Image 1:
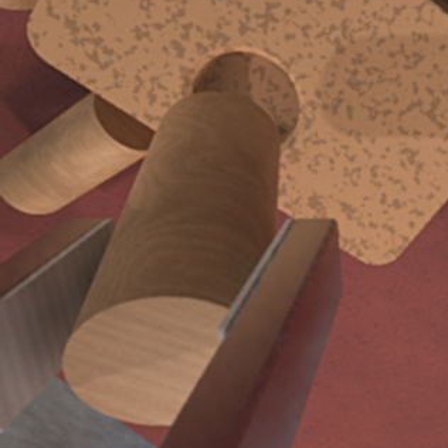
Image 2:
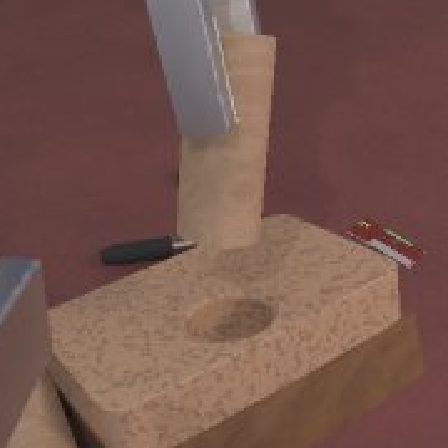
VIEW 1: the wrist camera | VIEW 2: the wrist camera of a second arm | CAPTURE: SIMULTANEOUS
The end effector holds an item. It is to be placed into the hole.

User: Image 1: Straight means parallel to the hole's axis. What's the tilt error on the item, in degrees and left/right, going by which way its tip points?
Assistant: 9.8° left
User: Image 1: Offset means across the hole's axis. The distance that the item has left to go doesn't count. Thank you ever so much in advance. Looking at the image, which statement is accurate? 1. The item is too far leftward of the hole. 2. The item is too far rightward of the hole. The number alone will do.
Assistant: 2
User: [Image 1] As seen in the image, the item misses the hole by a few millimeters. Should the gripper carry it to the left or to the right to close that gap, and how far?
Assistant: To the left, 3.0 mm
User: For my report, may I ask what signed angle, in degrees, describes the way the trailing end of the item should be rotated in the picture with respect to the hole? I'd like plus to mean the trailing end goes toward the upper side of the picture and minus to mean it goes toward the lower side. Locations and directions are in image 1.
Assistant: +10.3°
